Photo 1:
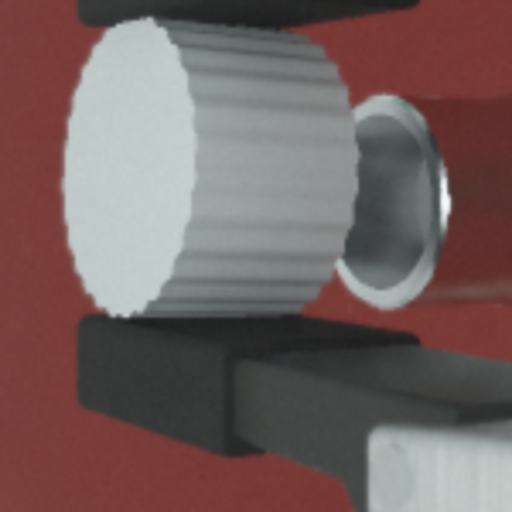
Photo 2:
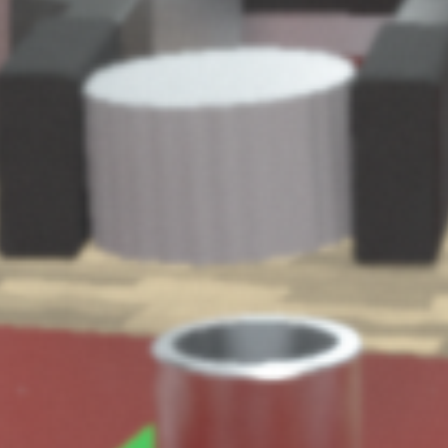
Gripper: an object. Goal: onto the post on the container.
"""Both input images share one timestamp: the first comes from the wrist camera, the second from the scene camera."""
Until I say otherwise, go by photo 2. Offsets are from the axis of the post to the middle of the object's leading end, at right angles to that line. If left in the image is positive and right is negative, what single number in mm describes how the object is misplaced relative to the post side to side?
+3 mm

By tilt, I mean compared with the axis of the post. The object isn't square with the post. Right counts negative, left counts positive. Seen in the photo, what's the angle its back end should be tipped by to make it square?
-3°

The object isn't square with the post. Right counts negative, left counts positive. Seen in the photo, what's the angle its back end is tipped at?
3°

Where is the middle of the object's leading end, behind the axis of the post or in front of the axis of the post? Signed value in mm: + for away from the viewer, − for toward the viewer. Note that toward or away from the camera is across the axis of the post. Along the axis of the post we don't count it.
0
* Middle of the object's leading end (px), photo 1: (276, 174)
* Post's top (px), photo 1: (377, 201)
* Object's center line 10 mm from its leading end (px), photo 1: (194, 169)
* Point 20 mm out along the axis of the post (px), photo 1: (221, 203)
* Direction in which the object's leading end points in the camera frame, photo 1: [0.87, 0.05, 0.48]
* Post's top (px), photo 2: (256, 342)
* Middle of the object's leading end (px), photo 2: (228, 231)
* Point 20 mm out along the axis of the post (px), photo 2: (254, 174)
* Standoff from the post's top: 13 mm
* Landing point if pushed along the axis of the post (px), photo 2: (230, 342)
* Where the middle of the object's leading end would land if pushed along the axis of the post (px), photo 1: (377, 174)

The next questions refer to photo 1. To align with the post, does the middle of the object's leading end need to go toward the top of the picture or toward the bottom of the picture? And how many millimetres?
3 mm down

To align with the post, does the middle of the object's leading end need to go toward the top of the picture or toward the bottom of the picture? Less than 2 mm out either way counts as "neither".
Down
